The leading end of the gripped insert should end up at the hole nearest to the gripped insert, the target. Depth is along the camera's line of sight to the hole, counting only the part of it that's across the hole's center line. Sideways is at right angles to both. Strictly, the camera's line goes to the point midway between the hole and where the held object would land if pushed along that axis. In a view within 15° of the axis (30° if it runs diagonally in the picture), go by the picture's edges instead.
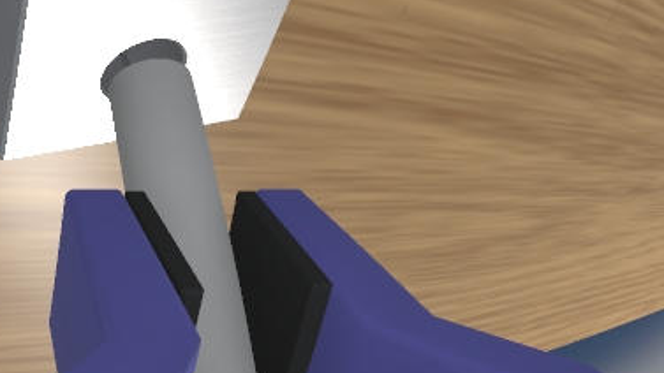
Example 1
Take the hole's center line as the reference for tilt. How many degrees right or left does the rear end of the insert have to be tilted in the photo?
11° right.
